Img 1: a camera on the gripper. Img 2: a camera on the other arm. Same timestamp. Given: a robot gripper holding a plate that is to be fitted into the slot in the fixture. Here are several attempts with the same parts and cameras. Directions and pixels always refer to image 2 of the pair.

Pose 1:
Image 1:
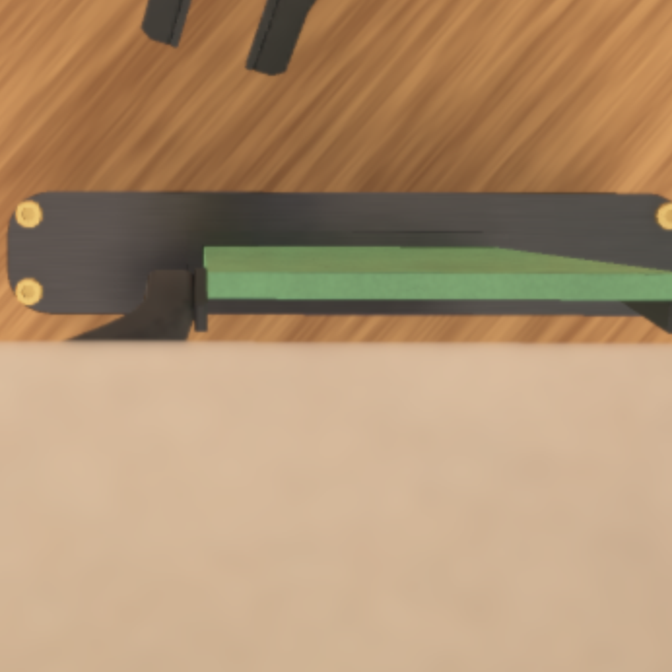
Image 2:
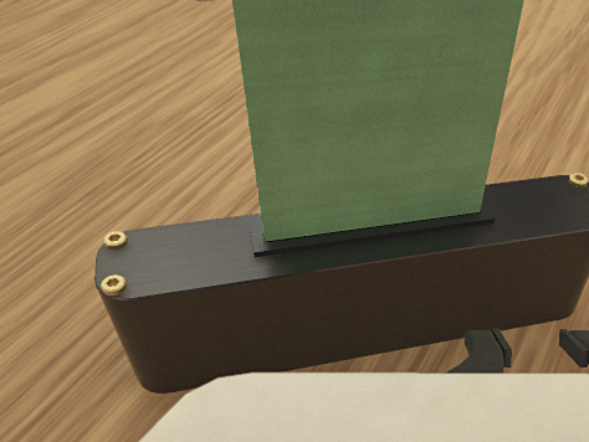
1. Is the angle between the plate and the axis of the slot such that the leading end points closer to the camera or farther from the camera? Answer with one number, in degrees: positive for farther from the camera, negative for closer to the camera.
0
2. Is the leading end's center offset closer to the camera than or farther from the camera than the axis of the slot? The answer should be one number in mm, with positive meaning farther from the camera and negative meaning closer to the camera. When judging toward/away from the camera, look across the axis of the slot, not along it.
-0.3
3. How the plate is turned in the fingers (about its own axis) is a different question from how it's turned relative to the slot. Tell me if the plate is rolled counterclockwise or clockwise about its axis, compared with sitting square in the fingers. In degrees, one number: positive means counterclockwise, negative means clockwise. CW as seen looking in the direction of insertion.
0
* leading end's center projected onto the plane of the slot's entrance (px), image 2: (375, 223)
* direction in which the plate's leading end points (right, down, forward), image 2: [-0.06, 0.67, 0.74]

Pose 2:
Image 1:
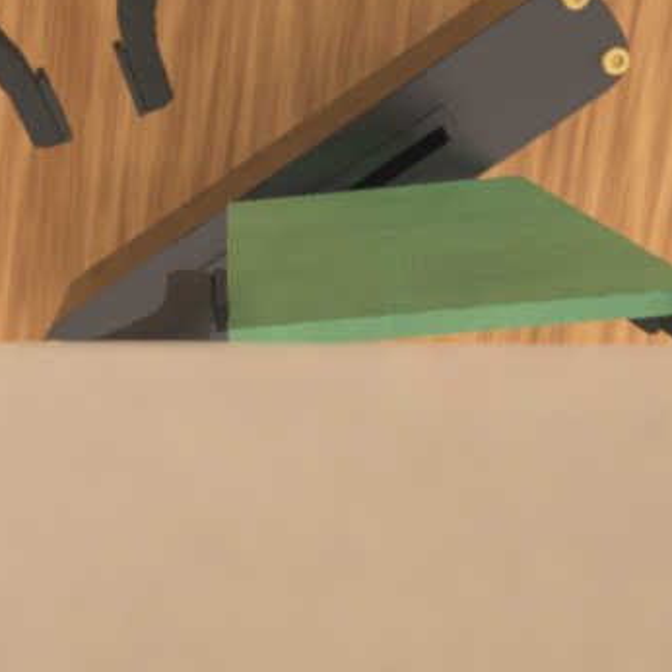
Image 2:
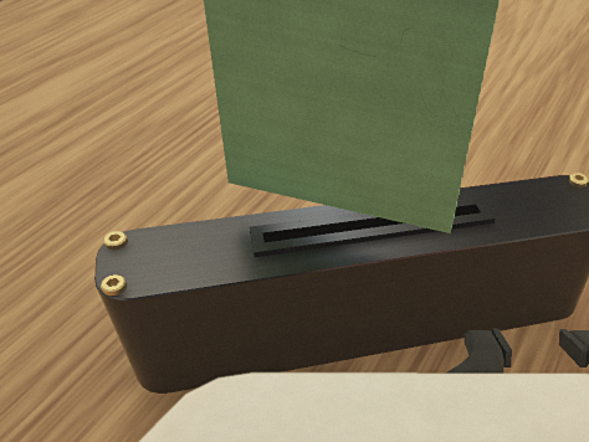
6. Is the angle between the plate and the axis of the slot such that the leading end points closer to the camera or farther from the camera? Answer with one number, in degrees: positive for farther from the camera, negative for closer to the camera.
0
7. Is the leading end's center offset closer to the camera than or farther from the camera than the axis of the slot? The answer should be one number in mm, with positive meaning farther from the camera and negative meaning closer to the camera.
-1.6
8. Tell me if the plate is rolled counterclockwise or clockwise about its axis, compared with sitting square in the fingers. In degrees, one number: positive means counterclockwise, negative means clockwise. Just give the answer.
6
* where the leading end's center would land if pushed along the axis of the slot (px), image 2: (339, 225)
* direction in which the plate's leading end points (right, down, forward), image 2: [-0.09, 0.67, 0.73]

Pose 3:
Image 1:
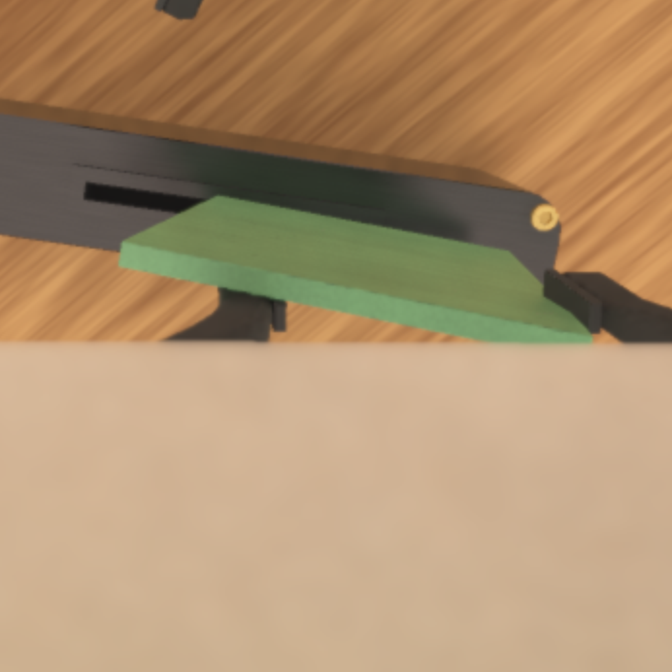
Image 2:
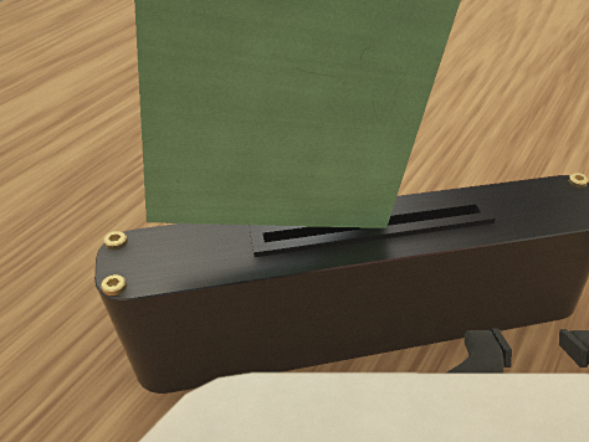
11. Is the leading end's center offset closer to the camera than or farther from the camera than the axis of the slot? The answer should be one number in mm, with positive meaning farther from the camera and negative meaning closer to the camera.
-6.5
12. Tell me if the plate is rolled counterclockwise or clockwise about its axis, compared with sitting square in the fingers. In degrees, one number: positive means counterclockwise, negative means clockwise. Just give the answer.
-10
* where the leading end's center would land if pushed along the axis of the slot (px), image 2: (275, 238)
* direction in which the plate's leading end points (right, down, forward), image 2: [-0.25, 0.66, 0.71]
